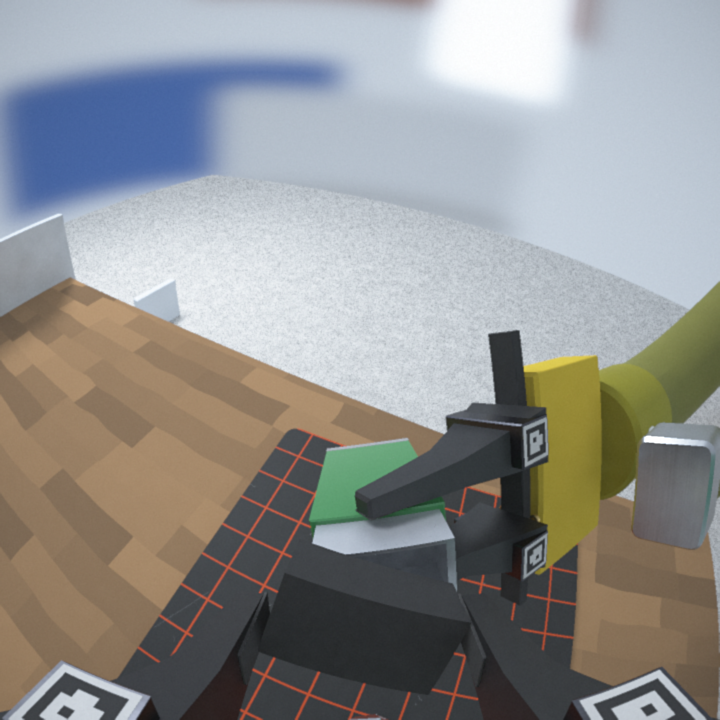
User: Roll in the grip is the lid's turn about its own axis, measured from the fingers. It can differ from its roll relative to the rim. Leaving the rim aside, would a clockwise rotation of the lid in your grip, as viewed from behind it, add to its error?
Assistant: Yes
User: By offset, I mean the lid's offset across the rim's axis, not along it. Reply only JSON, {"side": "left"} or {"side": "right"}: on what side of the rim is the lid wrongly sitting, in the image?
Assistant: {"side": "left"}
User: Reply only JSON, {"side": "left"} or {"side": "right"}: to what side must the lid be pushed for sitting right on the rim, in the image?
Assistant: {"side": "right"}
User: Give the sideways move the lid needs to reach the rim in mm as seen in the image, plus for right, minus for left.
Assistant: +7.3 mm
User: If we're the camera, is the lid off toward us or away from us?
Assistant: away from us
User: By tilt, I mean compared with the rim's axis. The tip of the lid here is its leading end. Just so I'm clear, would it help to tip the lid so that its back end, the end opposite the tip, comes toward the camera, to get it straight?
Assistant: No
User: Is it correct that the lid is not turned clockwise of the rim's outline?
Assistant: No
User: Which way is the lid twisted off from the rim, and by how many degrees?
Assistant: Clockwise, 26.8°
